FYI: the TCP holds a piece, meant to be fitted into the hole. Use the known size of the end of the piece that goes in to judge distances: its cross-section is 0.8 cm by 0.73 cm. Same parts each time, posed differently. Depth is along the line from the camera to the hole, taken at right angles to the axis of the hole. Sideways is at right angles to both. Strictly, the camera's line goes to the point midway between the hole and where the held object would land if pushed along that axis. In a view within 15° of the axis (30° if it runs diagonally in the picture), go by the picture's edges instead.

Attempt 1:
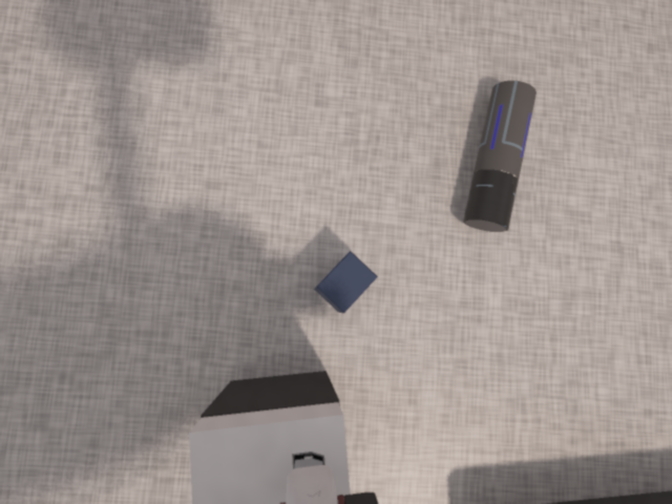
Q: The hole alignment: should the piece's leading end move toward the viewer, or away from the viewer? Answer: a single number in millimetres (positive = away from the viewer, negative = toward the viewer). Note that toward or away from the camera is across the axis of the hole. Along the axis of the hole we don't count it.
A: 0.0

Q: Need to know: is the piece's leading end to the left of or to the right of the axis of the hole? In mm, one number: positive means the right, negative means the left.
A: 0.0

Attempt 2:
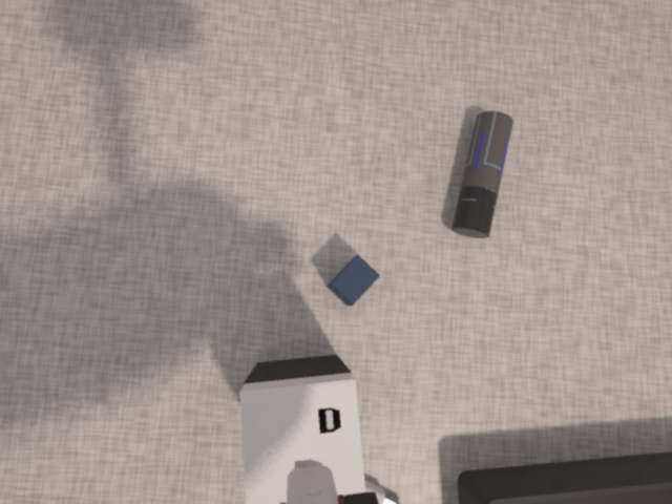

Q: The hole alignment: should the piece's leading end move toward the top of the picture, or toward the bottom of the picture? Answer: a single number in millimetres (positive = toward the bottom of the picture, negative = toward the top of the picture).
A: -3.6

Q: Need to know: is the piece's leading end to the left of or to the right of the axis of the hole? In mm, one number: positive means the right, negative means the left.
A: -8.6

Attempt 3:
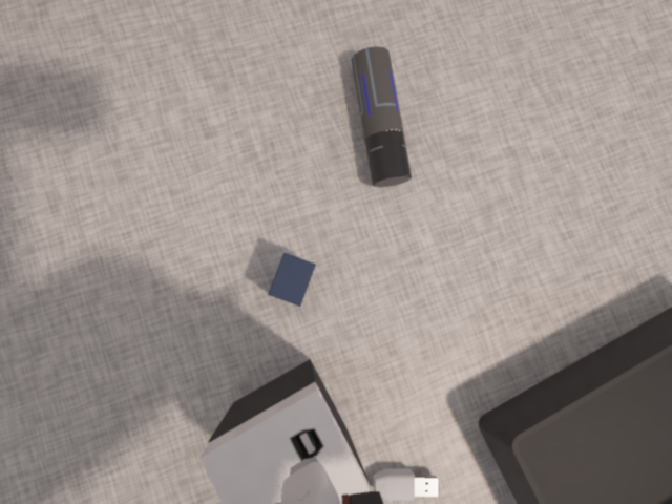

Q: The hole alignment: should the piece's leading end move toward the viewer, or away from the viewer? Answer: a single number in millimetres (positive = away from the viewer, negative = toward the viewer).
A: 0.1

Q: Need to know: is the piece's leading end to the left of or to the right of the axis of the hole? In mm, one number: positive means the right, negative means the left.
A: -0.1

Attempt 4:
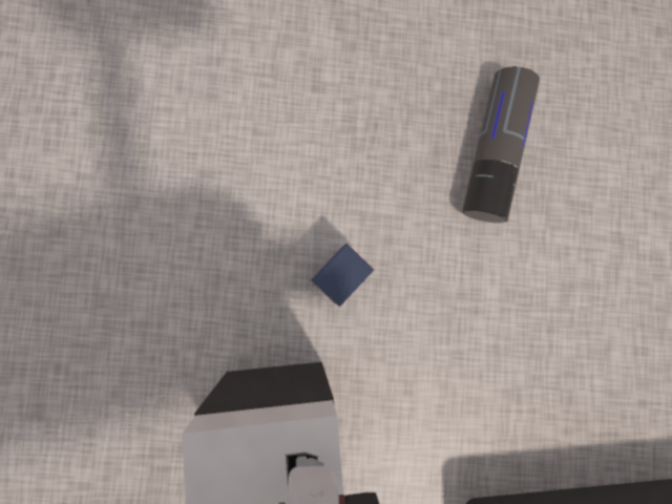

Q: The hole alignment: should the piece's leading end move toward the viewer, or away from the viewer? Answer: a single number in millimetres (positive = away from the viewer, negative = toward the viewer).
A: 0.1

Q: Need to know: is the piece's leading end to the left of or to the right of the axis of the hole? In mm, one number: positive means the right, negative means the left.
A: 1.9

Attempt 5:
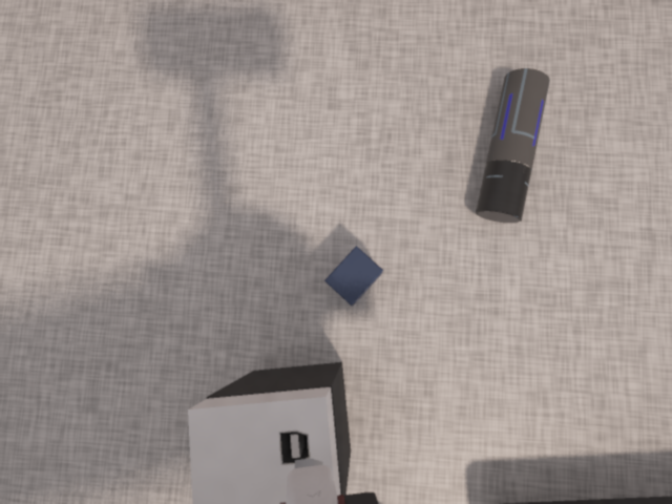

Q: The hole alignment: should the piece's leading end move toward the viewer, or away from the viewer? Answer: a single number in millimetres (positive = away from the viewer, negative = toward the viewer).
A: -0.5

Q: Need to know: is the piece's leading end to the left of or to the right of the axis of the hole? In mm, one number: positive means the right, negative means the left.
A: 6.8

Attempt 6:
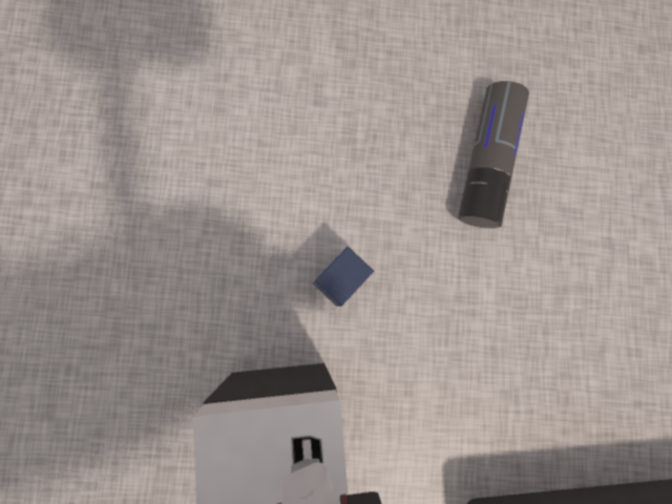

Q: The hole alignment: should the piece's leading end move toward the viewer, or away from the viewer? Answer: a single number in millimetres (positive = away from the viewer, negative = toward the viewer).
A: -2.8

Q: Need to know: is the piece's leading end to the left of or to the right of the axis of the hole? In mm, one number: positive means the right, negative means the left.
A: 0.1

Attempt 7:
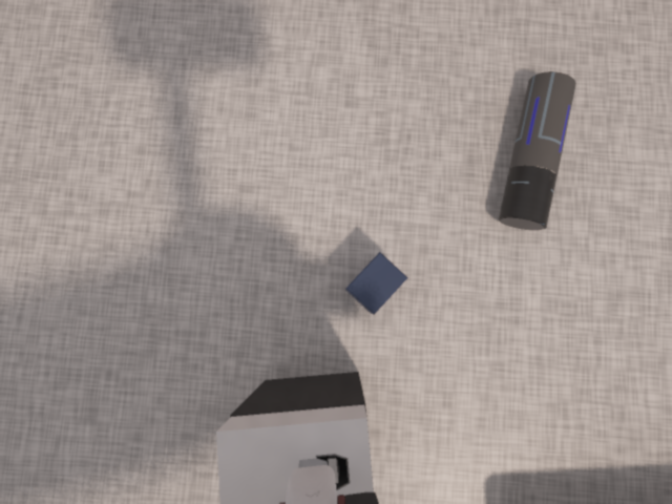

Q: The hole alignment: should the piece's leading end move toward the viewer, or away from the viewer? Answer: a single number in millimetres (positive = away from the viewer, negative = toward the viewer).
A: 0.3

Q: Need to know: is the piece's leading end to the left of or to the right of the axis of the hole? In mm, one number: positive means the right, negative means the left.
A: -4.9

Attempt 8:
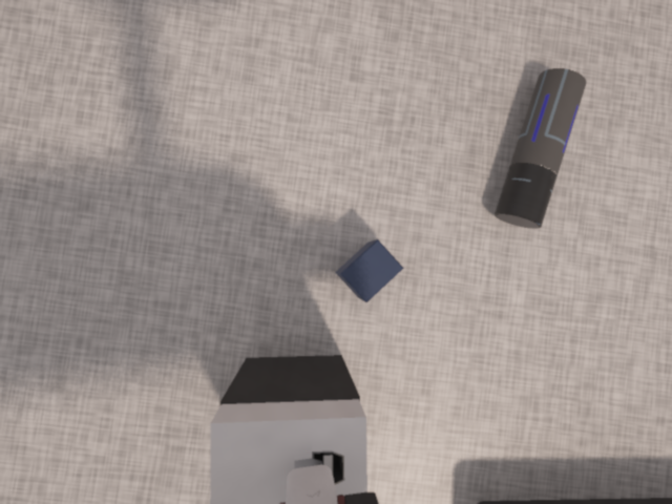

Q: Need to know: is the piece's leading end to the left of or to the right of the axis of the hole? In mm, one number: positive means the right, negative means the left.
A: -5.1
